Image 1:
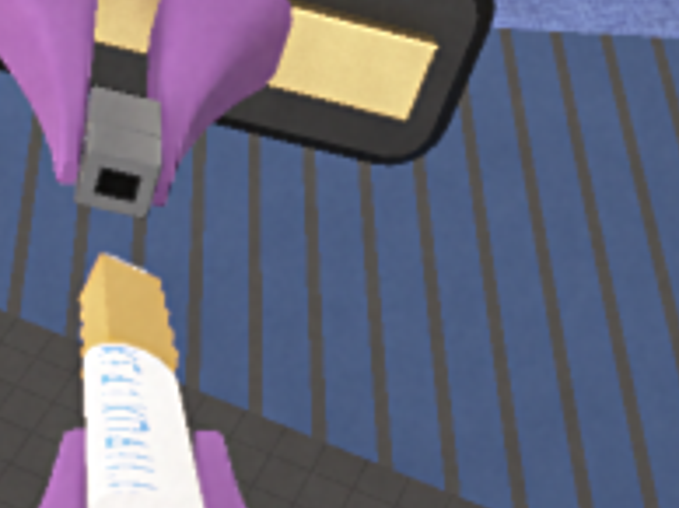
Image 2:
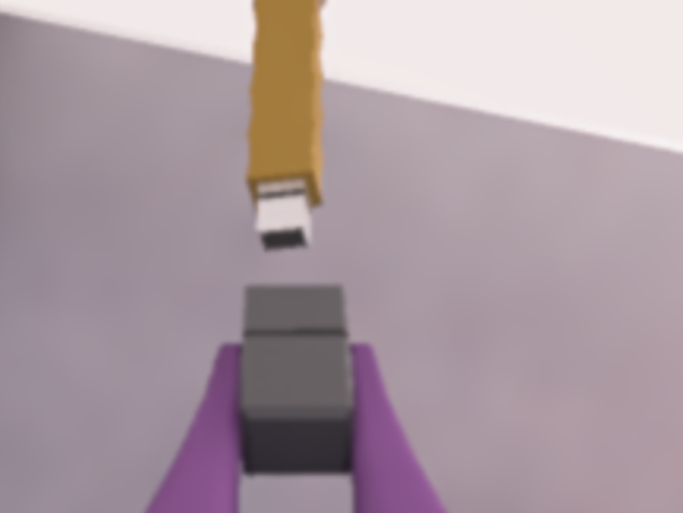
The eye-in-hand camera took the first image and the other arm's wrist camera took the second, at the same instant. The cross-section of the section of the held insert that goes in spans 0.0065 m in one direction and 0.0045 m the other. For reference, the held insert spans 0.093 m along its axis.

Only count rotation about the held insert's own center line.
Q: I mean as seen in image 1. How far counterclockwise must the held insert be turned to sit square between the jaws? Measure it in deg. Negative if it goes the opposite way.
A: 25
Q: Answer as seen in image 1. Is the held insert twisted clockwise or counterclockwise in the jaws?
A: clockwise
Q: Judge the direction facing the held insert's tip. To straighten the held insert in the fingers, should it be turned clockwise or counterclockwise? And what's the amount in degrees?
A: 25° clockwise
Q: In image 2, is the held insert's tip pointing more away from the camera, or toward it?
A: toward
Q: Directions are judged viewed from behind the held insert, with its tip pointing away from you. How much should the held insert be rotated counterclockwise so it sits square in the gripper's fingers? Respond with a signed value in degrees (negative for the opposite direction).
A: 25
